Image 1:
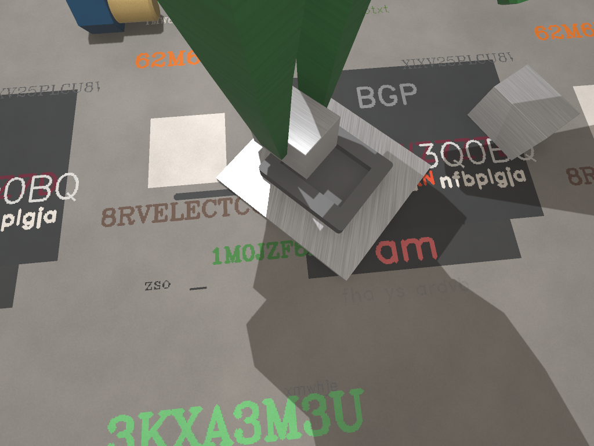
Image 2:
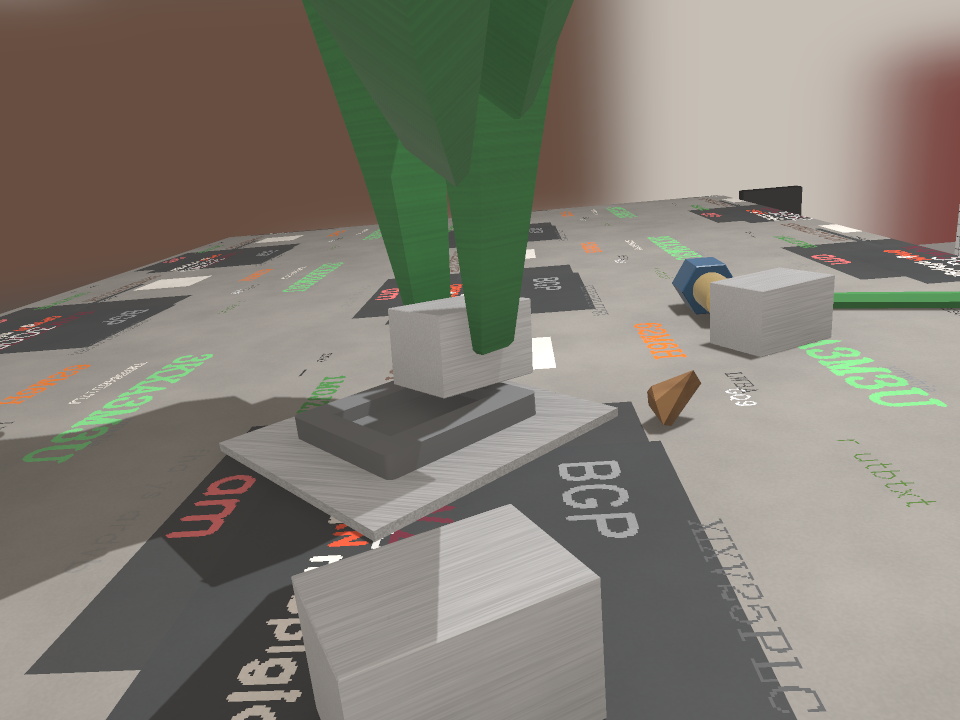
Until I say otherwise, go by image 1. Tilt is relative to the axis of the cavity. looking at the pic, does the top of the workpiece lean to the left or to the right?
left

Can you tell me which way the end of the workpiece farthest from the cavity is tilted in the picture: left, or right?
Left

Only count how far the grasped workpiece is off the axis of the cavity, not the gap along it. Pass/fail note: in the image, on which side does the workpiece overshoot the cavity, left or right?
Left

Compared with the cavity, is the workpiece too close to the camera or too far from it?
Too far
